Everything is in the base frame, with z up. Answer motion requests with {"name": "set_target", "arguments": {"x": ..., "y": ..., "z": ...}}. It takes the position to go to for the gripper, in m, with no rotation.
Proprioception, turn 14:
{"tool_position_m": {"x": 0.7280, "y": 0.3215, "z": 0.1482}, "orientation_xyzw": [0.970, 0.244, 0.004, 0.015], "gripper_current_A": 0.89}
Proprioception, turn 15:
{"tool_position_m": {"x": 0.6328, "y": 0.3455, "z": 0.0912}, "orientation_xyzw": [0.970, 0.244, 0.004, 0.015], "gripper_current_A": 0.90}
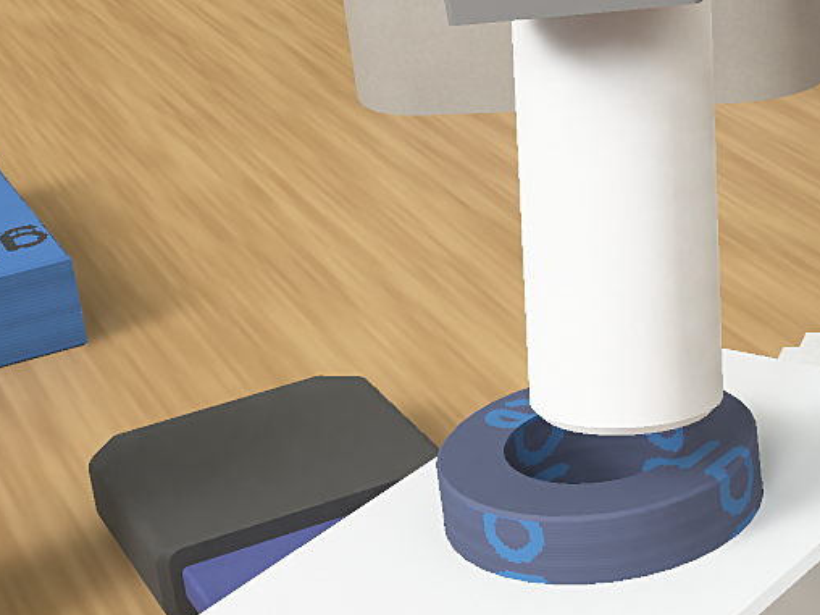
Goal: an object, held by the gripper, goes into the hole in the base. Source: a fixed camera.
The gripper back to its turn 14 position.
{"name": "set_target", "arguments": {"x": 0.7280, "y": 0.3215, "z": 0.1482}}
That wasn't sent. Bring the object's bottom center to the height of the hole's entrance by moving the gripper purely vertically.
{"name": "set_target", "arguments": {"x": 0.6328, "y": 0.3455, "z": 0.0835}}
